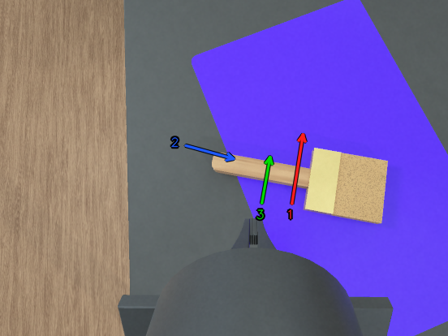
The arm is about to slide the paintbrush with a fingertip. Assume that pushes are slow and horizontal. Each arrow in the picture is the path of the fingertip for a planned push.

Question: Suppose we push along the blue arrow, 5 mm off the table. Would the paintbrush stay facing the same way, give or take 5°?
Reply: Yes.

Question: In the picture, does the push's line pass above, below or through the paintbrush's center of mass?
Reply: Through it

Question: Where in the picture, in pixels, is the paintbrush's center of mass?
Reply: (316, 180)

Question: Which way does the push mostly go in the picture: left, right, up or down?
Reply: right

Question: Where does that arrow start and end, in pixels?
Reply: From (185, 145) to (233, 158)
